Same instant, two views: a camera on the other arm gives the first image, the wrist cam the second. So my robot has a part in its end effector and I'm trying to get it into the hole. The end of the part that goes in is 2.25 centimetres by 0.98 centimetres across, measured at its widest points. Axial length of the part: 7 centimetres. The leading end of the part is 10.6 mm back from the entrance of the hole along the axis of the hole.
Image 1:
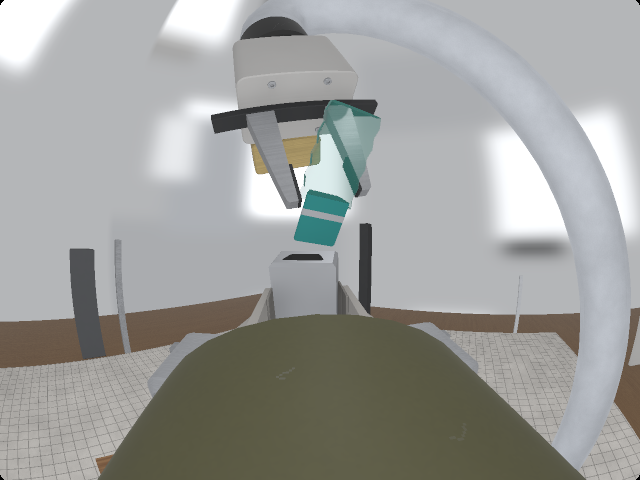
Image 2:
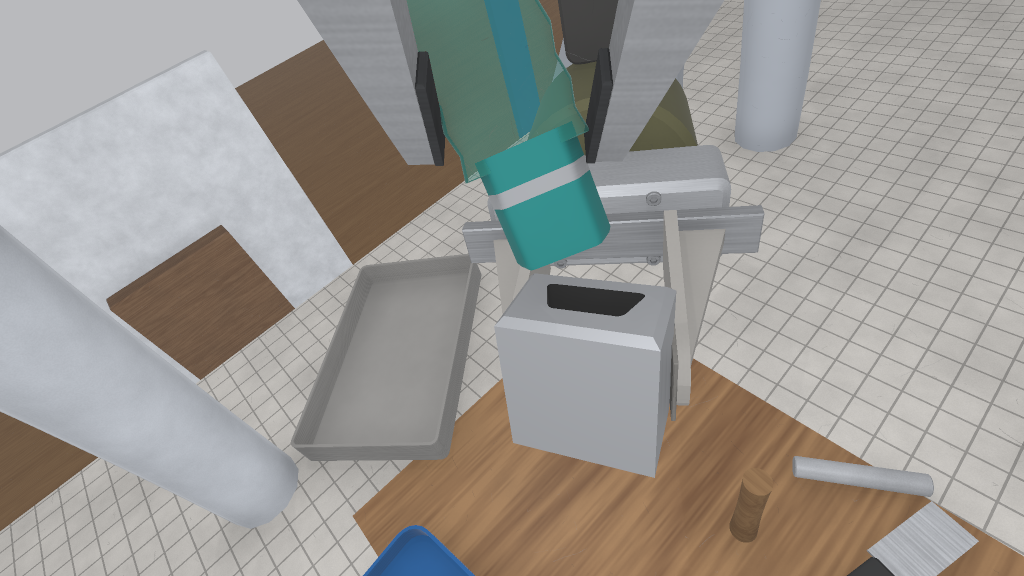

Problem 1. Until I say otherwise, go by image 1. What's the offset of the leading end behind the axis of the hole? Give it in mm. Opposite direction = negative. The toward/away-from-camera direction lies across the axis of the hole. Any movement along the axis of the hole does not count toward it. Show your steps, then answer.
Image 1: leading end at x=312, y=239, hole at x=303, y=257
Image 2: leading end at x=565, y=252, hole at x=589, y=299
Let g be the gap along the axis, d the offset away from image 1's camera, and s the offset to the right in image 1
s ≈ 5.2 mm
In image 1 it looks 9.1 mm out along the axis: 0.94 g + 0.34 d - 0.01 s = 9.1
In image 2 it looks 10.5 mm out along the axis: 0.84 g - 0.53 d + 0.06 s = 10.5
Solving: g = 10.6 mm, d = -2.4 mm
=> -2.4
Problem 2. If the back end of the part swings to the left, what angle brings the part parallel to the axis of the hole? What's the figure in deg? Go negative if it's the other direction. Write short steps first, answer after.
Leading end at x=312, y=239
50 mm back along its center line: x=342, y=148
If it were straight, that would be at x=307, y=143
The difference has a component of 33.4 px to the right
At about 2.04 px/mm, that's 33.4 / 2.04 = 16.4 mm
Its back end leans asin(16.4 / 50) = 19° that way, so its leading end points to the left
=> 19
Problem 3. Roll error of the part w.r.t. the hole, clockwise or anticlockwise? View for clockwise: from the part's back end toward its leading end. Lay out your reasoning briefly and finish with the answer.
Across its leading end, its midline runs from x=293, y=236 to x=330, y=242
Matched to the hole, that would run from x=294, y=233 to x=330, y=245
So it's rolled about 22° anticlockwise
=> anticlockwise
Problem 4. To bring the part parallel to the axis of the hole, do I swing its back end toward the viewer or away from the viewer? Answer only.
away
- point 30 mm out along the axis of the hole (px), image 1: x=300, y=203
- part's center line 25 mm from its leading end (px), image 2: x=521, y=143
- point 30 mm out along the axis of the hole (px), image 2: x=584, y=168
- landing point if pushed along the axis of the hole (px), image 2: x=567, y=293
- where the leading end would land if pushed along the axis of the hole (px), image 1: x=313, y=258
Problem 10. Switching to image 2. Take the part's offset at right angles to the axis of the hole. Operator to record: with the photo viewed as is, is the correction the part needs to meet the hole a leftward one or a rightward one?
Rightward
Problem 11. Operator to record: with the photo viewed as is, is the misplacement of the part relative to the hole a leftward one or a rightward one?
Leftward
